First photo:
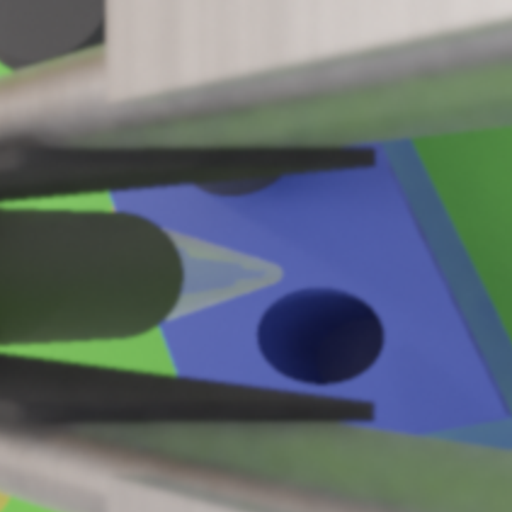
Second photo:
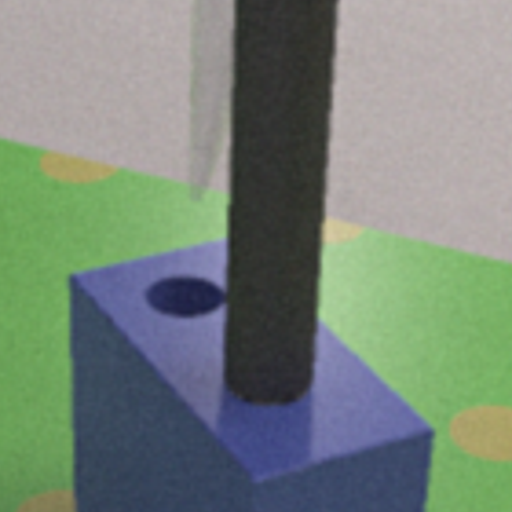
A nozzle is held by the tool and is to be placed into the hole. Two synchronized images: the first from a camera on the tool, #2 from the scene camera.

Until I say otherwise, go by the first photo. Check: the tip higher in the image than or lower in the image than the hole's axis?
Higher
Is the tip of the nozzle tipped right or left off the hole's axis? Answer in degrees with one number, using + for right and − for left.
12
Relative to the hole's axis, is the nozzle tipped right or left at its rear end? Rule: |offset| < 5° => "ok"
Left
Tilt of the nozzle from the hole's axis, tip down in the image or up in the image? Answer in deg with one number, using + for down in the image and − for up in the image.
-7
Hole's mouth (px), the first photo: (318, 335)
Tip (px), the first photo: (270, 273)
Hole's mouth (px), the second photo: (184, 296)
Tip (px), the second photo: (195, 198)
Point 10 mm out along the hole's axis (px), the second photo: (185, 236)
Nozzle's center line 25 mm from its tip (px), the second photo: (228, 21)
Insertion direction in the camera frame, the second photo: [-0.05, 0.78, 0.62]
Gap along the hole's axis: 18.7 mm
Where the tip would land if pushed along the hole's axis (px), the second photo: (193, 313)
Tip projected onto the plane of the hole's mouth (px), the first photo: (312, 296)
